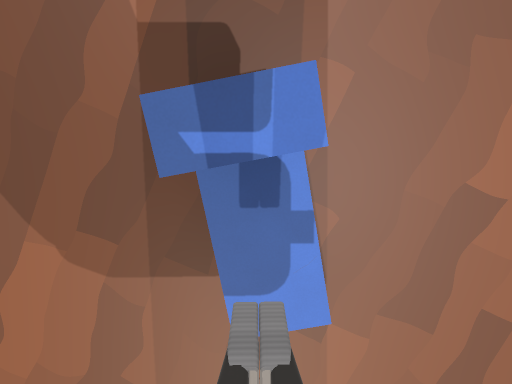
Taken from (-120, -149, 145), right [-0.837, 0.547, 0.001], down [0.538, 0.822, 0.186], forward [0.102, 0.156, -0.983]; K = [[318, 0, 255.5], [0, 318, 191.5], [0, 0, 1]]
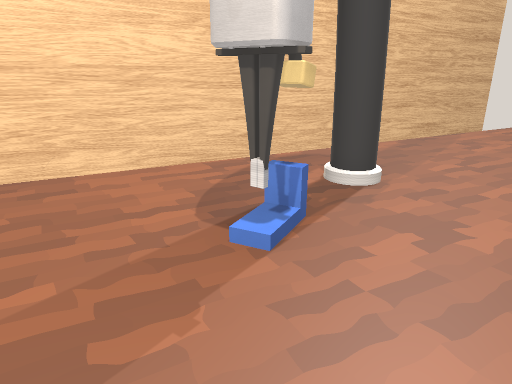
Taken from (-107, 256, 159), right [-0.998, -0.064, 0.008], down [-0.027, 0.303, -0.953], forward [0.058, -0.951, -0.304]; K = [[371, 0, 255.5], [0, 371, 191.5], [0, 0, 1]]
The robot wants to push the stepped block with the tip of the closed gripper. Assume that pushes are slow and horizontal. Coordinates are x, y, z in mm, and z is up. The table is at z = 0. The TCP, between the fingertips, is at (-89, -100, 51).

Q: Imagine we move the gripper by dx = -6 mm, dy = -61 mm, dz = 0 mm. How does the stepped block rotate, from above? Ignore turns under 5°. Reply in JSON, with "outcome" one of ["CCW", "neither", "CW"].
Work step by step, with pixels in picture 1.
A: The push goes from (258, 314) to (161, 144).
In picture 1, it goes mostly up.
The center of mass is at (254, 190). Projected to the push's height, it's at (254, 208).
The push's line passes left of the center of mass.
Pushing up, left of the center of mass, turns it clockwise.
Answer: {"outcome": "CW"}

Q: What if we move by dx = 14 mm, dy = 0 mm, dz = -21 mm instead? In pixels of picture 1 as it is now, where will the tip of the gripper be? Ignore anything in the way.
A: (227, 301)

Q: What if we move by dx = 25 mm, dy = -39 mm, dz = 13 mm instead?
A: (104, 276)

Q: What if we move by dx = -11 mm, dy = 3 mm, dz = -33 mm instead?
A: (284, 261)

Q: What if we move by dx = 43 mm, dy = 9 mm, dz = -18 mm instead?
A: (179, 360)

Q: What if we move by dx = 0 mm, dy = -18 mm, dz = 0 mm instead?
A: (227, 270)

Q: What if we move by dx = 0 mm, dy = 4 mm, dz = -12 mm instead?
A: (263, 303)
